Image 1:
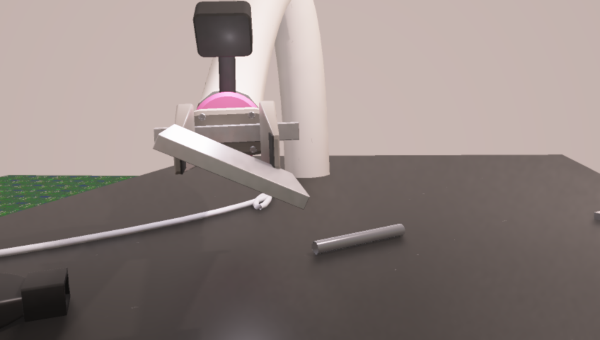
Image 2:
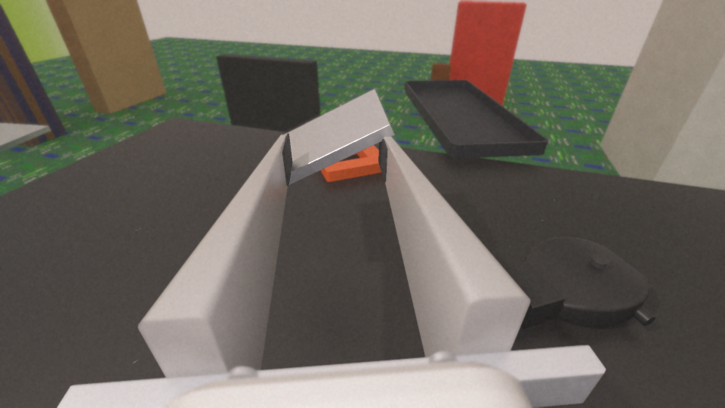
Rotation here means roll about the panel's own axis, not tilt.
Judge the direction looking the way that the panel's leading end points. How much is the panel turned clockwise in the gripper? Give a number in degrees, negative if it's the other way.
-25.7
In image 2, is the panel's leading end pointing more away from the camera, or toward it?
Away
